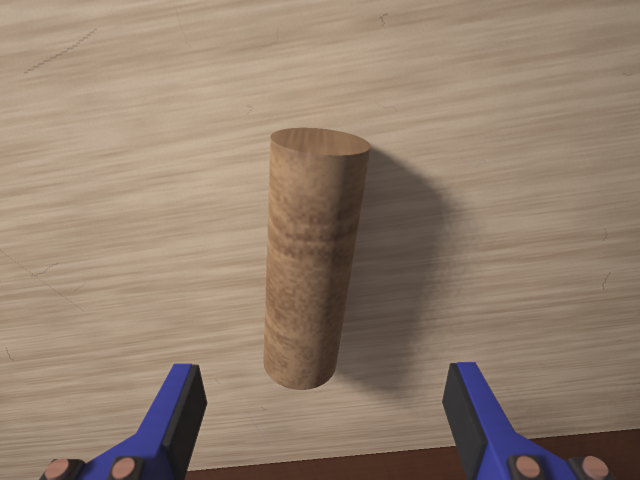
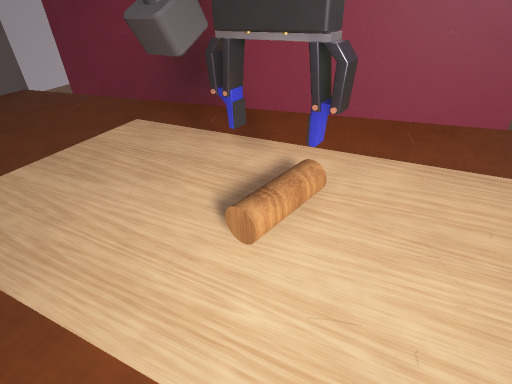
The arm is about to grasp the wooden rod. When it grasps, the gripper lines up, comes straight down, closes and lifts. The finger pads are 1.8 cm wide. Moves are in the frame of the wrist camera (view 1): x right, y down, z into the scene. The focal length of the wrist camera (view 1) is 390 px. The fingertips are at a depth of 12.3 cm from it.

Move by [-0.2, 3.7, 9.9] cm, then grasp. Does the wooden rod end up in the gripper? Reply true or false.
false

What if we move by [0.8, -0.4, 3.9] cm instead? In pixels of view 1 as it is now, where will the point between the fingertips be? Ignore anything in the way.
[341, 339]

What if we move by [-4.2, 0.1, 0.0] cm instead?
[191, 385]

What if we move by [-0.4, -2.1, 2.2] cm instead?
[314, 305]

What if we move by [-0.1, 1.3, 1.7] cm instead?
[321, 403]
